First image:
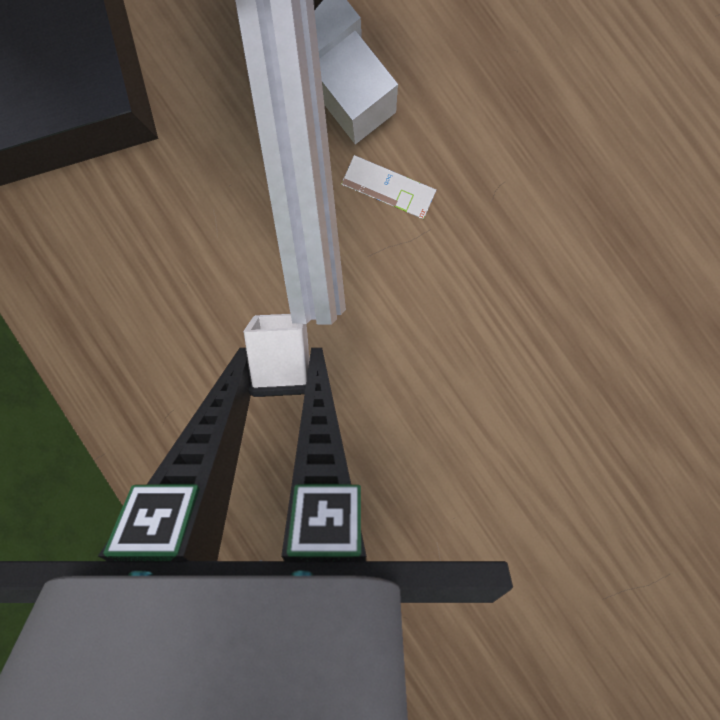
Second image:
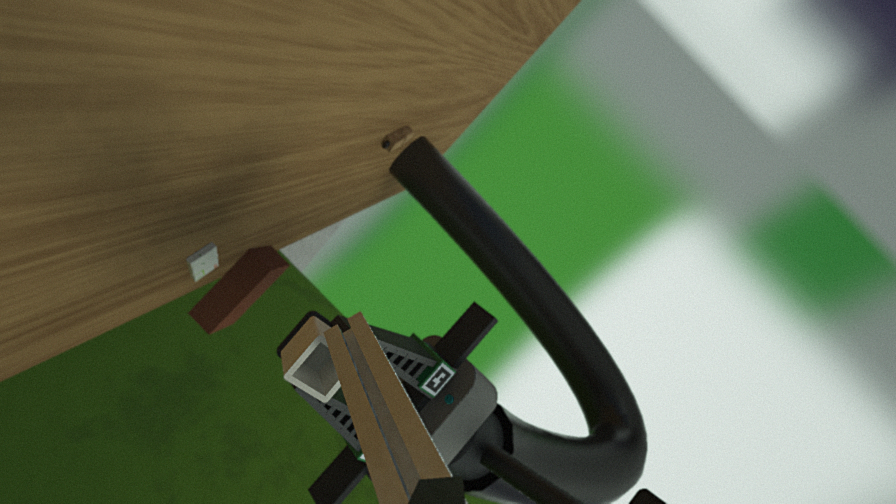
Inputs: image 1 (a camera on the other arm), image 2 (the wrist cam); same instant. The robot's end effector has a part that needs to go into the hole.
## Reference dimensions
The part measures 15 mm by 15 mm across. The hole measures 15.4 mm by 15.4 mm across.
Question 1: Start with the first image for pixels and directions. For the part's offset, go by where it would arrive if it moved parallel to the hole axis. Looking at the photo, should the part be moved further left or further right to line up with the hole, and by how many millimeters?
Further left, 15.7 mm
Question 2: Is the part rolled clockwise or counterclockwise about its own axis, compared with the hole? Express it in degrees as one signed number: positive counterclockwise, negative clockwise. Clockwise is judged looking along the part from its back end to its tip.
-20.9
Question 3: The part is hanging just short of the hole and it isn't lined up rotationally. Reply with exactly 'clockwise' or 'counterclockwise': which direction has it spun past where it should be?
clockwise
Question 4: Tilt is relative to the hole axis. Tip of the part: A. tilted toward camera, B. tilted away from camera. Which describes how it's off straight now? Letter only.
B
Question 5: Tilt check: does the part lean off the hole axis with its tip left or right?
right
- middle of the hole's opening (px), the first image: (276, 322)
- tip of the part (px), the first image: (319, 316)
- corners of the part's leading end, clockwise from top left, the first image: (292, 323), (309, 309), (345, 309), (331, 324)
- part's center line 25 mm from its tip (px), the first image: (310, 246)
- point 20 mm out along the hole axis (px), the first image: (269, 266)
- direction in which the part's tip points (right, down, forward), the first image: [0.08, 0.89, 0.45]
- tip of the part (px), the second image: (351, 337)
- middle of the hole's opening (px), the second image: (322, 369)
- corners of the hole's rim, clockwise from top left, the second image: (320, 342), (352, 363), (325, 396), (291, 375)
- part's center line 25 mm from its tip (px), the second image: (367, 371)
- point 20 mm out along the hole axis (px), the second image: (331, 396)
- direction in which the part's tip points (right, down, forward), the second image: [-0.38, -0.28, 0.88]
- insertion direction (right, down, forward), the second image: [-0.39, -0.20, 0.90]
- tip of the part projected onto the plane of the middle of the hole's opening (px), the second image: (350, 335)
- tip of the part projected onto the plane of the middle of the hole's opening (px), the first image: (320, 319)
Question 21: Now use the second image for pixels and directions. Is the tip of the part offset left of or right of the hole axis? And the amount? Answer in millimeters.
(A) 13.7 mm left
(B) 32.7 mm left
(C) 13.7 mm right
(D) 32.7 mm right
C
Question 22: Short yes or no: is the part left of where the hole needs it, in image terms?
No
